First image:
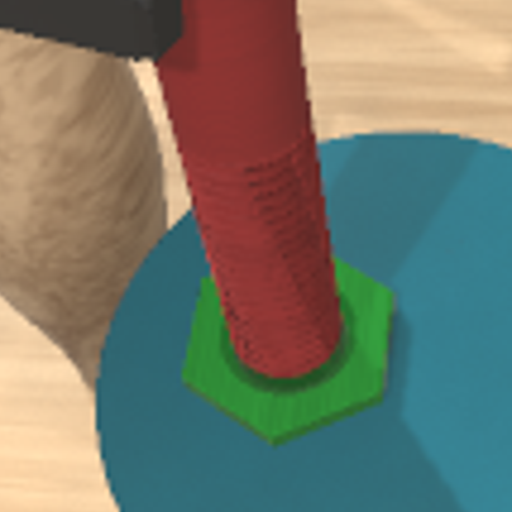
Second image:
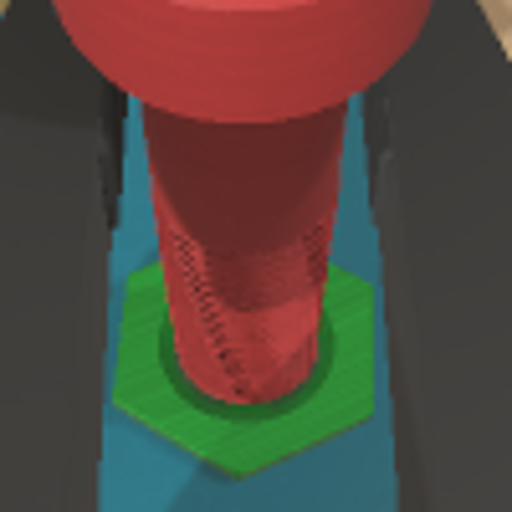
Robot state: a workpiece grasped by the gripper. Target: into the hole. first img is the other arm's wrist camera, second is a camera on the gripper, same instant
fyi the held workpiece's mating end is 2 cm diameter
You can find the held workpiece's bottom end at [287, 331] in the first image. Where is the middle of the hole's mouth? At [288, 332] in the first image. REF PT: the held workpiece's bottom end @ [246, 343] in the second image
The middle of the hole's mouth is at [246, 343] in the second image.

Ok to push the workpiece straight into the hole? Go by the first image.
Yes. It's lined up and straight, so slide it straight in.
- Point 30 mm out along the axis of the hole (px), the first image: [267, 237]
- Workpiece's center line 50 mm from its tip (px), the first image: [249, 157]
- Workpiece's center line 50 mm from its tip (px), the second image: [245, 209]
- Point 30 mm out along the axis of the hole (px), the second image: [245, 272]
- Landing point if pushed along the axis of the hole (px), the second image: [246, 344]
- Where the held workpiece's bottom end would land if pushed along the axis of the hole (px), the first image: [287, 332]
